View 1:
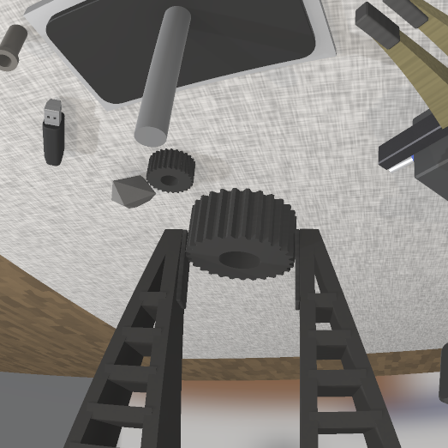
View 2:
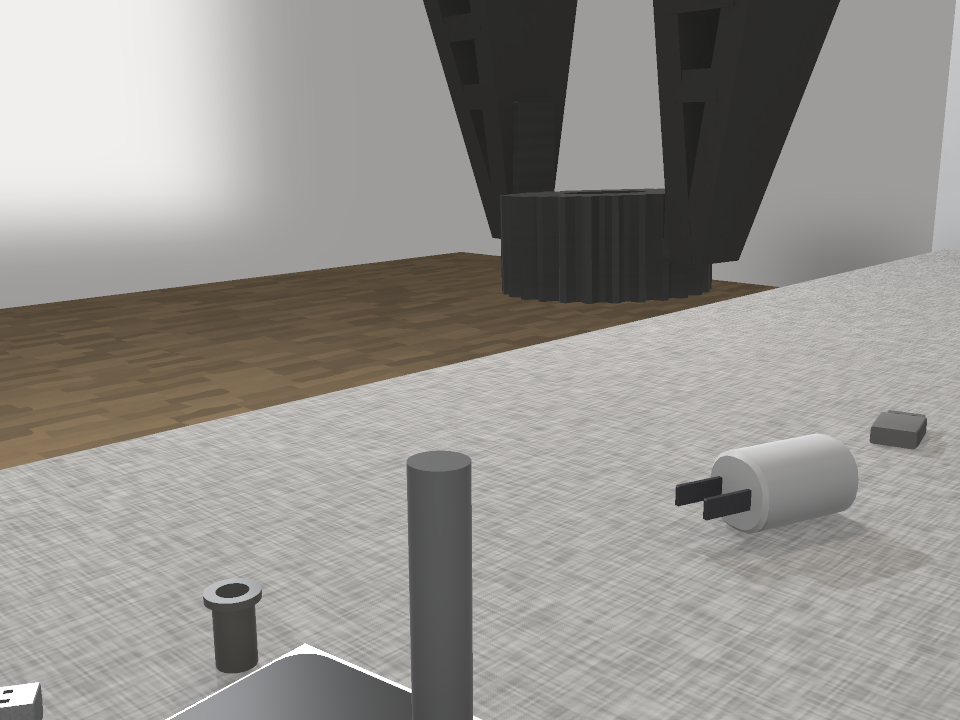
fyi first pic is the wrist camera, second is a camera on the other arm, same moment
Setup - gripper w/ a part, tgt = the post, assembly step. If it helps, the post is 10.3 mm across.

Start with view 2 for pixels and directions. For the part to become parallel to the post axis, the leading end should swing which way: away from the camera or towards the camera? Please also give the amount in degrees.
Away, 2°
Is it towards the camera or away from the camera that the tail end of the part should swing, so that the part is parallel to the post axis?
Towards
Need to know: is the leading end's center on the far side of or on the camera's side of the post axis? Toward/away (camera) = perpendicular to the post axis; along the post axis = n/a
Camera's side
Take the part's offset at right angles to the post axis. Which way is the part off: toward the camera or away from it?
Toward the camera, 20.7 mm.
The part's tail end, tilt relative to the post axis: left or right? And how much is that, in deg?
Left, 2°
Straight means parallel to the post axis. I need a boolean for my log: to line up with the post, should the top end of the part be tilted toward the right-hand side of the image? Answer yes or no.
yes
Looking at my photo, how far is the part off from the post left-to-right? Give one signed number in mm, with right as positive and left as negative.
+23.7 mm
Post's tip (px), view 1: [150, 137]
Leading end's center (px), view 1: [244, 215]
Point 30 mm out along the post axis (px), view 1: [134, 224]
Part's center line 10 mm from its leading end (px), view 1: [240, 251]
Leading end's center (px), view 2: [605, 289]
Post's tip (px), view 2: [438, 460]
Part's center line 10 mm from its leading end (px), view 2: [604, 211]
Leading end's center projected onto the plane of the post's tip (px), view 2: [600, 510]
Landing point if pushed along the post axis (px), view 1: [249, 122]
